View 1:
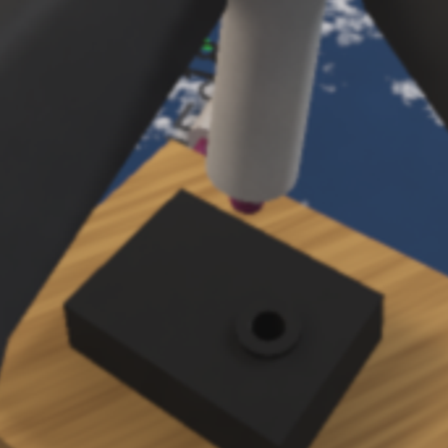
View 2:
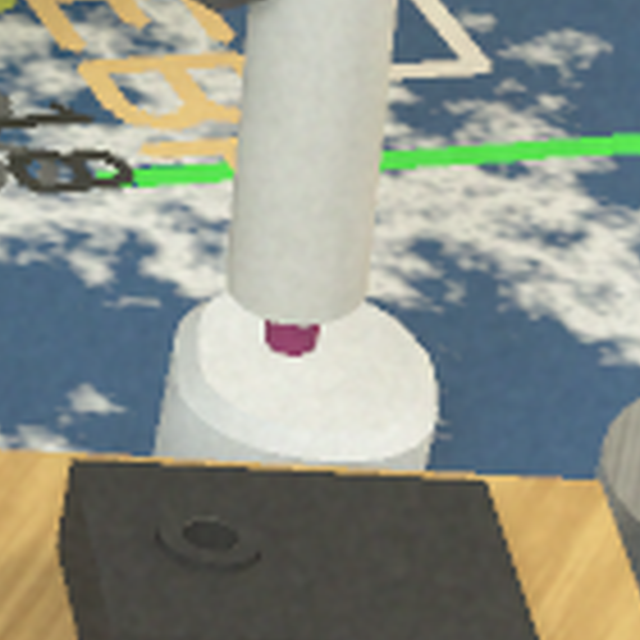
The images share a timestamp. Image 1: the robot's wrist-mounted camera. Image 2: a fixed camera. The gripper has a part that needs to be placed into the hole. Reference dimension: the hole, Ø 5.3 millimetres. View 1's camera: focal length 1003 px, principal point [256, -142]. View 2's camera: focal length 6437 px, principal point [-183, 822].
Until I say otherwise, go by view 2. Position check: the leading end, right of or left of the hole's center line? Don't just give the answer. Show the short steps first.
Leading end at [291, 340], hole at [210, 534]
Gap along the axis ≈ 22.2 mm
Pushed straight in, it lands at [251, 541]
Its miss has a component of 41.2 px right
Scale that way ≈ 10.66 px/mm
Offset = 41.2 / 10.66 = 3.9 mm
=> right
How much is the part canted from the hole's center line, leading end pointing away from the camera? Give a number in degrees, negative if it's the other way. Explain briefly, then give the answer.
Leading end at [291, 340]
30 mm back along its center line: [316, 69]
If it were straight, that would be at [347, 55]
The difference has a component of 16.9 px toward the camera
At about 5.3 px/mm, that's 16.9 / 5.3 = 3.2 mm
Its tail end leans asin(3.2 / 30) = 6° that way, so its leading end points away from the camera
=> 6
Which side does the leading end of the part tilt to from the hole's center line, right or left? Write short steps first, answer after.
Leading end at [291, 340]
30 mm back along its center line: [316, 69]
If it were straight, that would be at [347, 55]
The difference has a component of 27.6 px left
At about 11.24 px/mm, that's 27.6 / 11.24 = 2.5 mm
Its tail end leans asin(2.5 / 30) = 5° that way, so its leading end points right
=> right
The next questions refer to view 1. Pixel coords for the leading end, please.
[246, 202]
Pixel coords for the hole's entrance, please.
[268, 325]
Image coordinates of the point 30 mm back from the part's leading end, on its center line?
[270, 31]
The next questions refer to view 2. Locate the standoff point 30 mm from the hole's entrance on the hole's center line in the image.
[263, 261]
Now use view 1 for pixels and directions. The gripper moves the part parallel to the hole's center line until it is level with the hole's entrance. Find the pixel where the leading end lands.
[251, 309]
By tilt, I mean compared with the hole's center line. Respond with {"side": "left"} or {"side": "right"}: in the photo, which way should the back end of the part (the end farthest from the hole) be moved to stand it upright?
{"side": "left"}
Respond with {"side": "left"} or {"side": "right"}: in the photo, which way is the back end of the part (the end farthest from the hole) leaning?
{"side": "right"}
